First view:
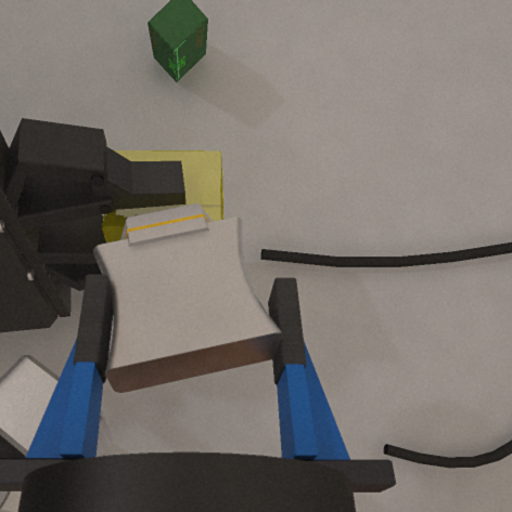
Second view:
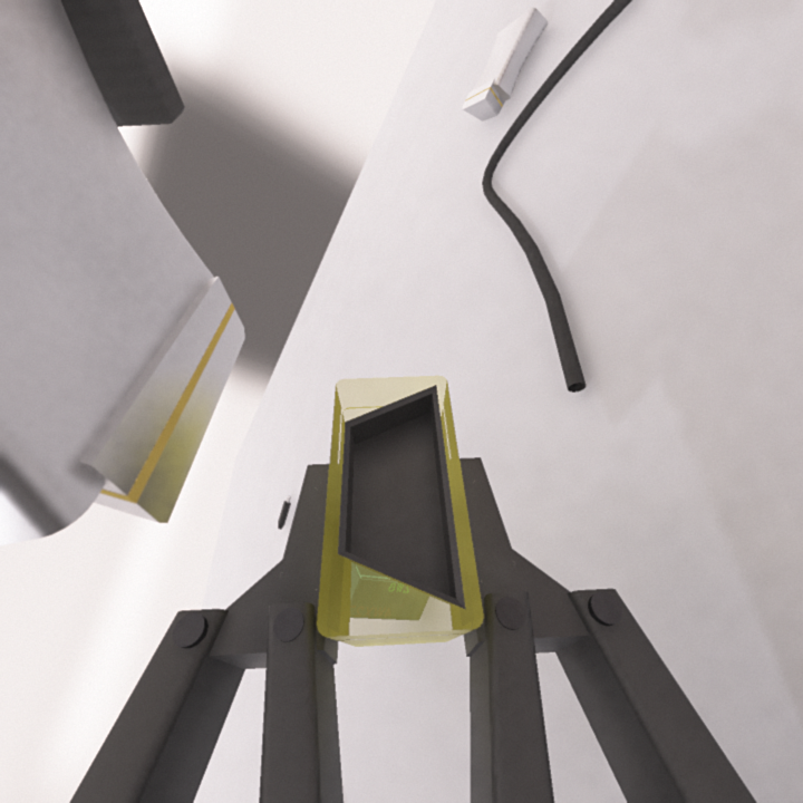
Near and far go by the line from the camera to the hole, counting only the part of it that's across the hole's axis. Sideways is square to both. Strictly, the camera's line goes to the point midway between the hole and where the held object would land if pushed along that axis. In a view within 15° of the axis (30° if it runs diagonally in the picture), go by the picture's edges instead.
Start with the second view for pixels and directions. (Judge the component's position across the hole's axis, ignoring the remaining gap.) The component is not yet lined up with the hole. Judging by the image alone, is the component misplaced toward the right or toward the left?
Toward the left
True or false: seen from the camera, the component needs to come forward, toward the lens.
True
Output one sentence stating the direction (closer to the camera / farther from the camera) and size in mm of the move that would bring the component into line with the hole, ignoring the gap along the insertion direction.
Move it 19.6 mm closer to the camera.
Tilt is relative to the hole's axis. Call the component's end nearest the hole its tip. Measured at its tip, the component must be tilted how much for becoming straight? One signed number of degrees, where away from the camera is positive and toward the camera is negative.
+13.9°
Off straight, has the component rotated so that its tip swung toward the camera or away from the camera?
Toward the camera
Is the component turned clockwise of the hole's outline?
No.
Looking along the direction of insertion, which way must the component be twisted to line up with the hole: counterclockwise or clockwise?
clockwise
